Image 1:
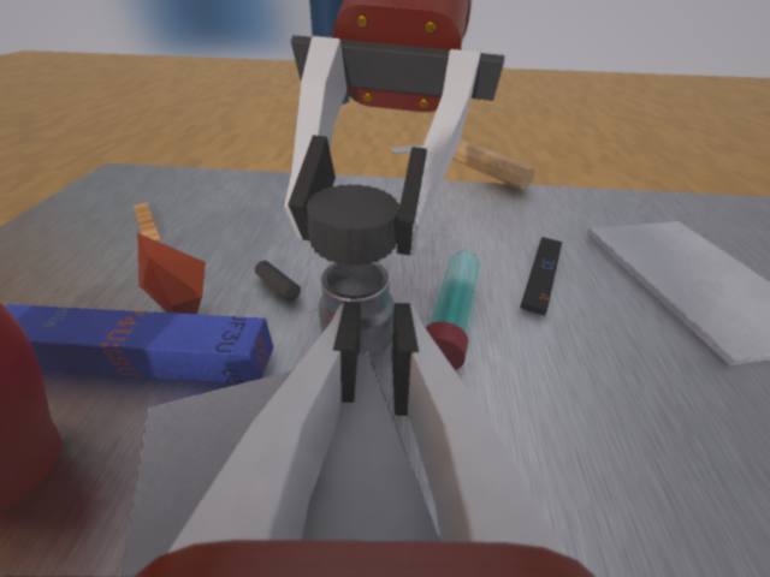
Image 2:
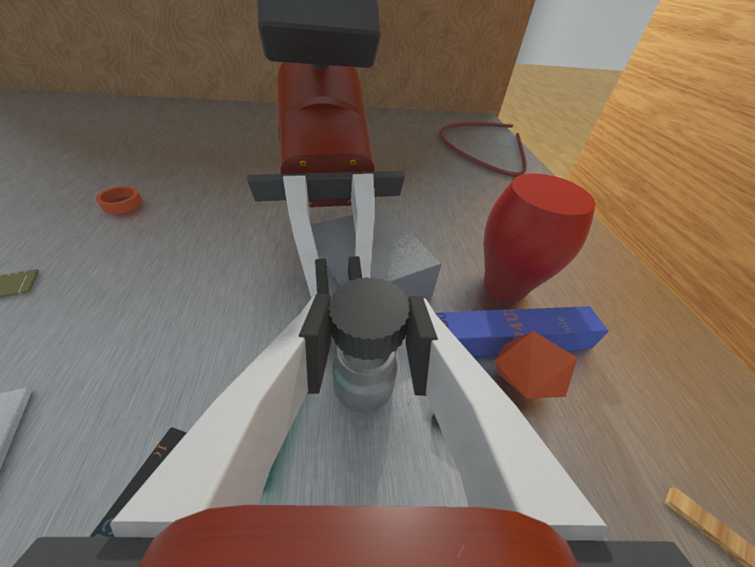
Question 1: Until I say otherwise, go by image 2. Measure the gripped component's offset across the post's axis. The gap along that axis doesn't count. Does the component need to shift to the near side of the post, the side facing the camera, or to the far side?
far
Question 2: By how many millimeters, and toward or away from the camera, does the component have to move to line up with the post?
1.1 mm away from the camera.
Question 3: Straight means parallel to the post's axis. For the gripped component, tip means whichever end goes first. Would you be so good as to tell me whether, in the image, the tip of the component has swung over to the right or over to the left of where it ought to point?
It has swung 2° over to the right.
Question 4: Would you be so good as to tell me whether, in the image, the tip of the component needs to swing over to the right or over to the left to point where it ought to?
It needs to swing 2° over to the left.
